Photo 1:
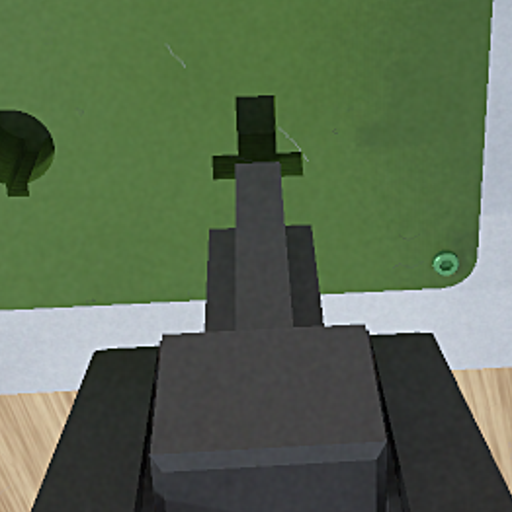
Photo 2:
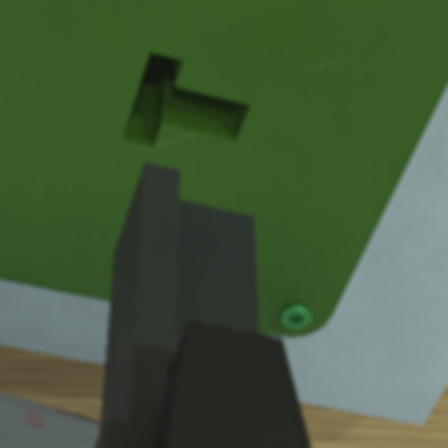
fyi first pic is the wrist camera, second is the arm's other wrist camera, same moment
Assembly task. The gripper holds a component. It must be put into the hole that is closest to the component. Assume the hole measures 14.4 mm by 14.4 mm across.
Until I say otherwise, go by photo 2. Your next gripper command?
It's lined up and straight, so slide it straight in.
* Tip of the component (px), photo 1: (259, 204)
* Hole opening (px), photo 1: (256, 137)
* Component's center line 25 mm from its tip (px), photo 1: (263, 313)
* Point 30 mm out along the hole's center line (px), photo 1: (260, 240)
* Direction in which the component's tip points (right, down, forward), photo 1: [-0.06, -0.40, 0.91]
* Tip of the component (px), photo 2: (188, 216)
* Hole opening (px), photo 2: (189, 110)
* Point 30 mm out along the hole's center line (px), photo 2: (187, 269)
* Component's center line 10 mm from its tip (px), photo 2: (187, 275)
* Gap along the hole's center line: 21 mm
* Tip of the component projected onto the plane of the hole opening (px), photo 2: (189, 110)
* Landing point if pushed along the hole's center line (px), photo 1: (256, 137)
